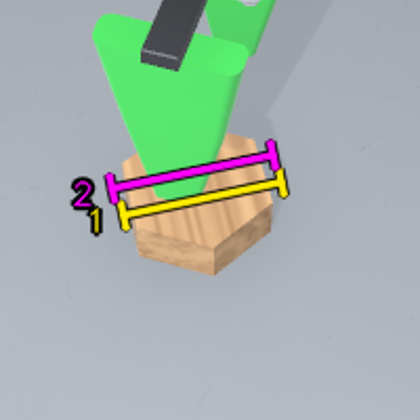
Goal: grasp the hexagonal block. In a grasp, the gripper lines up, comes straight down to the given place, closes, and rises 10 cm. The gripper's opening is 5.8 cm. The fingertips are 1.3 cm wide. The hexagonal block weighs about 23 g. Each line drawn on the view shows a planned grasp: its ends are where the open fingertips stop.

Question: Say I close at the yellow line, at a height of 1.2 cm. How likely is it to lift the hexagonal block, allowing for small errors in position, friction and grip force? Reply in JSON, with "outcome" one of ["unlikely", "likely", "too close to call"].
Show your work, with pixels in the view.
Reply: Open fingertips: (123, 215) and (281, 182)
Way in: clear.
The fingers overlap it by 0.7 cm from their tips.
Width at the pads: 4.8 cm
Once gripped, the pads press on it head-on.
Weight: about 23 g
Center of mass: (197, 197), 0.2 cm horizontally from the middle of where it's gripped
The pads can hold that.
Answer: {"outcome": "likely"}
